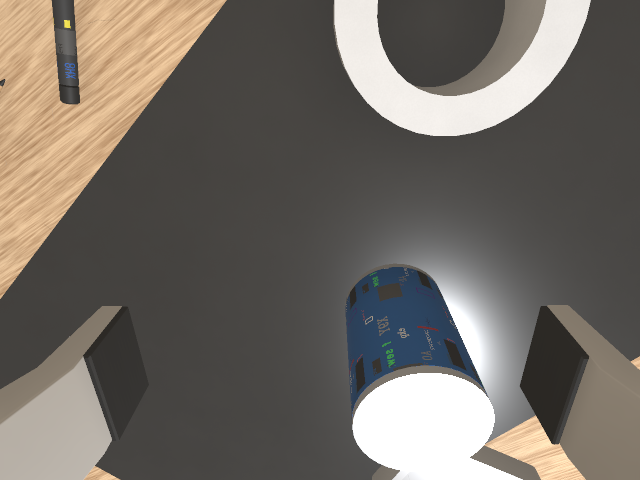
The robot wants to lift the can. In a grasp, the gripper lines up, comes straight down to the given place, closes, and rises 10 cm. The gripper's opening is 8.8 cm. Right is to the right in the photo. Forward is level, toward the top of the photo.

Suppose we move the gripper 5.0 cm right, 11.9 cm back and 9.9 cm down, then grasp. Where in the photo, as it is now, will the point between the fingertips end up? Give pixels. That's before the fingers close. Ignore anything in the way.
[415, 396]

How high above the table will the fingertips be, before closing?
9.0 cm

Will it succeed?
Yes.

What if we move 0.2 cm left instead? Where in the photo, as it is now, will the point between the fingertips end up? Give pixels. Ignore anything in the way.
[323, 347]

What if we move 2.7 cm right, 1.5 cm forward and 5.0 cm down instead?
[417, 206]

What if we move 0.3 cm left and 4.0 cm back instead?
[320, 465]

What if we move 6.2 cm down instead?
[331, 233]

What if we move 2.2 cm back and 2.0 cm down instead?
[330, 359]

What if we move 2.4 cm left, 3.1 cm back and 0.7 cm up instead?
[230, 464]

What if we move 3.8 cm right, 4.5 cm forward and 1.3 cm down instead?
[519, 132]

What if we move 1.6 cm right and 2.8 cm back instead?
[394, 433]
